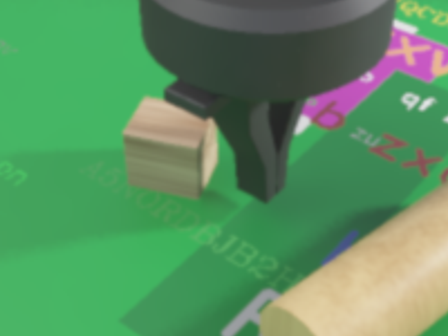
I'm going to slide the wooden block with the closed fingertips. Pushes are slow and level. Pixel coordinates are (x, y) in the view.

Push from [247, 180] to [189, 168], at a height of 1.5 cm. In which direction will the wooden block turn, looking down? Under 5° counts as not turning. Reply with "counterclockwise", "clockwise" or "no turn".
clockwise
